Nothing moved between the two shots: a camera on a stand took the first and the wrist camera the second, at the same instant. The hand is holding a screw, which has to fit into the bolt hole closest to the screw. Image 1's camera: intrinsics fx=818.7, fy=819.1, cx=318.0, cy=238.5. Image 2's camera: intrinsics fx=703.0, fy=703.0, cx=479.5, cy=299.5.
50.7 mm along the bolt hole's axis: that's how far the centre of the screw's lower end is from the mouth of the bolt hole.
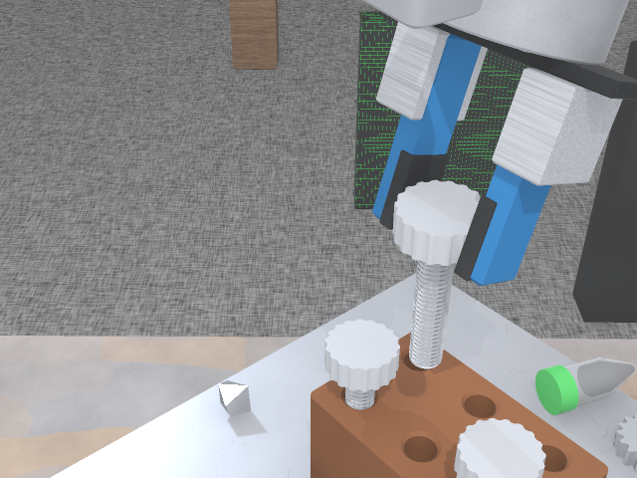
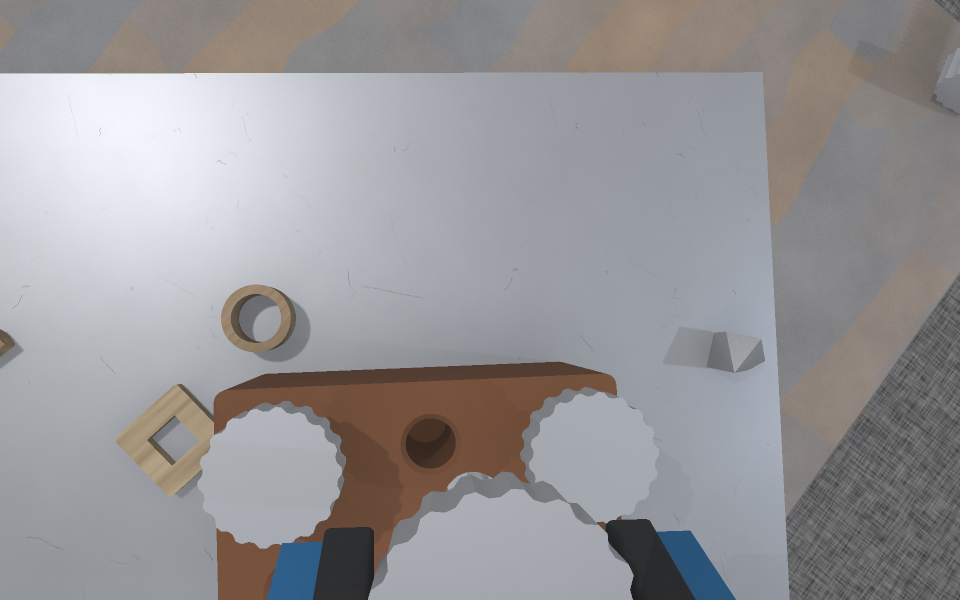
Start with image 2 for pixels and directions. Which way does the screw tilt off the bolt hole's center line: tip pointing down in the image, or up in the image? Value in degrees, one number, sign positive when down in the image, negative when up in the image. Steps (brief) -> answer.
Tip at (472,501)
50 mm back along its center line: (485,553)
If it were straight, that would be at (499,568)
The difference has a component of 15.3 px up in the image
At about 5.26 px/mm, that's 15.3 / 5.26 = 2.9 mm
Its back end leans asin(2.9 / 50) = 3° that way, so its tip points down in the image
Answer: 3

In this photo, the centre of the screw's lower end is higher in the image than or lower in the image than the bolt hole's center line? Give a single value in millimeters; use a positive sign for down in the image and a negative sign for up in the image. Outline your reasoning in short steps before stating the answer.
Tip at (472,501), bolt hole at (431,444)
Gap along the axis ≈ 50.7 mm
Pushed straight in, it lands at (457,462)
Its miss has a component of 18.4 px down in the image
Scale that way ≈ 3.02 px/mm
Offset = 18.4 / 3.02 = 6.1 mm
Answer: 6.1

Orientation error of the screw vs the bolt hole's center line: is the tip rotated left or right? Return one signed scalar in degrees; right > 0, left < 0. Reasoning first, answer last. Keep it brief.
Tip at (472,501)
50 mm back along its center line: (485,553)
If it were straight, that would be at (499,568)
The difference has a component of 14.0 px left
At about 5.17 px/mm, that's 14.0 / 5.17 = 2.7 mm
Its back end leans asin(2.7 / 50) = 3° that way, so its tip points right
Answer: 3
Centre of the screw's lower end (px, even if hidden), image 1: (425,357)
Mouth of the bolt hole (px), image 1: (420,446)
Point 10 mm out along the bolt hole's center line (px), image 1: (422,432)
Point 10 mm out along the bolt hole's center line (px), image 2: (432,449)
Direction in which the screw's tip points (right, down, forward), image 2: [-0.06, 0.09, 0.99]
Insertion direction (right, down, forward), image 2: [-0.11, 0.03, 0.99]
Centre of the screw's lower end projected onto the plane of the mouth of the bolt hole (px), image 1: (417,430)
